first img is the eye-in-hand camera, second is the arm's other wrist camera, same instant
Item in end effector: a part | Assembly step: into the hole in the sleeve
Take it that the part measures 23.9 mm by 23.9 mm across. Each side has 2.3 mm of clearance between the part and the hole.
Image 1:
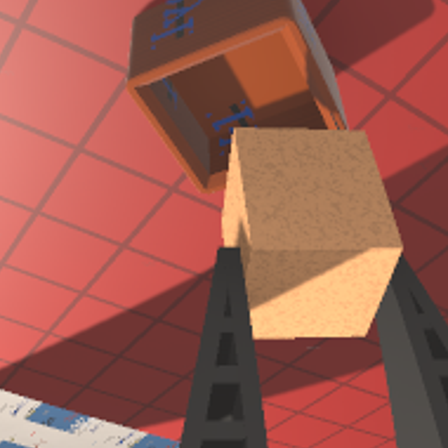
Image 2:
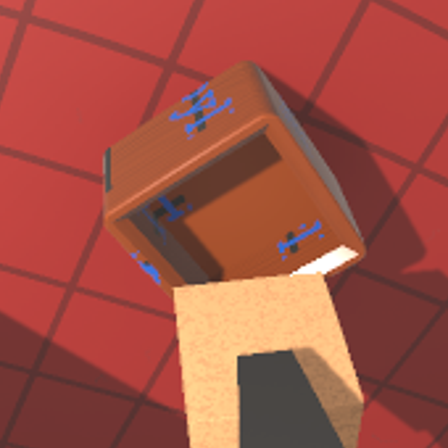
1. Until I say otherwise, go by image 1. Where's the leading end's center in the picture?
(290, 177)

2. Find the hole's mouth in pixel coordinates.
(243, 115)

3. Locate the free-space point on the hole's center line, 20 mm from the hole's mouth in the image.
(249, 185)

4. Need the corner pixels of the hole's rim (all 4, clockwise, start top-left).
(147, 90), (281, 36), (332, 139), (210, 182)

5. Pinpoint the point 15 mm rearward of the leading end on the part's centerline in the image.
(302, 237)

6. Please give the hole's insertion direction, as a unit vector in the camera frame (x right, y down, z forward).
[0.06, -0.76, 0.65]

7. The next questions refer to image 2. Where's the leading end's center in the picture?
(248, 333)

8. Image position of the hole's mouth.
(240, 237)

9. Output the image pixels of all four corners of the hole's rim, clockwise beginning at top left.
(128, 224), (266, 138), (345, 251), (216, 322)

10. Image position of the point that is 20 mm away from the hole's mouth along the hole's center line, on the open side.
(256, 309)

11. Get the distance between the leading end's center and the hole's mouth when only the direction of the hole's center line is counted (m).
0.016

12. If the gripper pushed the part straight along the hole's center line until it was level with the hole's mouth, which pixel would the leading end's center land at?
(237, 273)

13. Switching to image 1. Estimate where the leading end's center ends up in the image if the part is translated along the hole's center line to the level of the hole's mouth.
(282, 120)

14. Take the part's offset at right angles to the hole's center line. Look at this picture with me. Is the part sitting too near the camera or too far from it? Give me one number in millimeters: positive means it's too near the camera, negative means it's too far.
-3 mm

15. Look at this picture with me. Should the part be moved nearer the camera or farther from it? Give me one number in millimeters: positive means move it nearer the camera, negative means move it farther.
+3 mm

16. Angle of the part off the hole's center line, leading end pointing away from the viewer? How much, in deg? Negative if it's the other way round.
1

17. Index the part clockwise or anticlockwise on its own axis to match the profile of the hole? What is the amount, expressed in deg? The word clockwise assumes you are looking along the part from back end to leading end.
30° anticlockwise

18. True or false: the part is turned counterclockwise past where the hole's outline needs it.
False

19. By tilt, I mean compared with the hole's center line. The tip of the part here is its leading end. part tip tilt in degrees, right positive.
-3

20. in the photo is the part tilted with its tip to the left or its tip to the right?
left

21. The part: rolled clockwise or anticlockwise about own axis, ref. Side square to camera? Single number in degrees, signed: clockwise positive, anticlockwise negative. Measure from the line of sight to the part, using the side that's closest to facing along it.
18

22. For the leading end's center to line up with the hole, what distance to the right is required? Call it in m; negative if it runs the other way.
-0.008

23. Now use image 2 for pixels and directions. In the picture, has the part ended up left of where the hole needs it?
Yes
